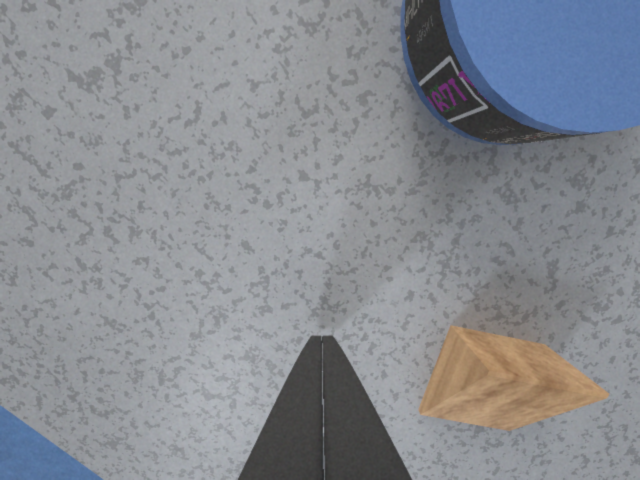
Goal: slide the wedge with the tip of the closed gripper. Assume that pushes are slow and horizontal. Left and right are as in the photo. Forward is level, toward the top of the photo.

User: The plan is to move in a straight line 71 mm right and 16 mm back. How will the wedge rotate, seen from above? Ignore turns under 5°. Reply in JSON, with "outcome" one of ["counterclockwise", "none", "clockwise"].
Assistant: {"outcome": "none"}

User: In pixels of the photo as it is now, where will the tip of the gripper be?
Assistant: [479, 372]

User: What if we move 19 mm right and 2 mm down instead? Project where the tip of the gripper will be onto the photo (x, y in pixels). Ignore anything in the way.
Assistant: [364, 338]

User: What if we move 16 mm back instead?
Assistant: [321, 373]
